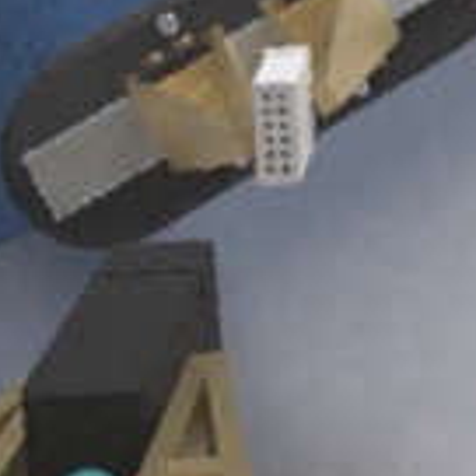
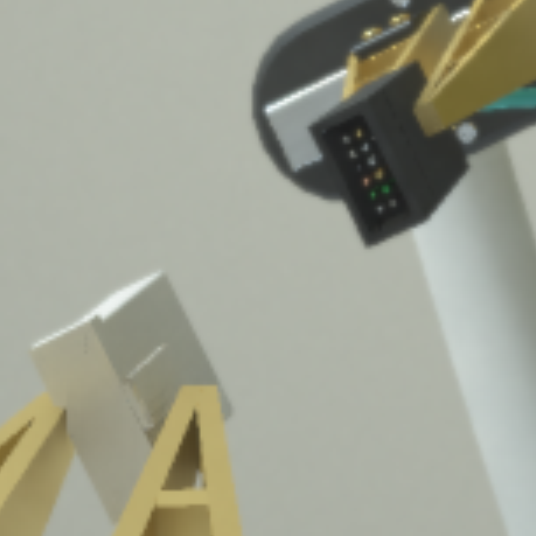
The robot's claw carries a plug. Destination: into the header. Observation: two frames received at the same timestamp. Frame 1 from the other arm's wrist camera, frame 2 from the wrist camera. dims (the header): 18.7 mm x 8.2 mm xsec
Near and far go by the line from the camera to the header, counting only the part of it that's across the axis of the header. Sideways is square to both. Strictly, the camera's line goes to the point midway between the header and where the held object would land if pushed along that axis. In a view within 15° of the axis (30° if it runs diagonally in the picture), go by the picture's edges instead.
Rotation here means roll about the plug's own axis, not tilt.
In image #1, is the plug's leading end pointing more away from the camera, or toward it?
Toward
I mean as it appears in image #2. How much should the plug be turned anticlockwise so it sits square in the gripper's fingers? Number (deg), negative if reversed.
-26
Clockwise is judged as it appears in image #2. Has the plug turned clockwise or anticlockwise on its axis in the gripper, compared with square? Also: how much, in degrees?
26° anticlockwise
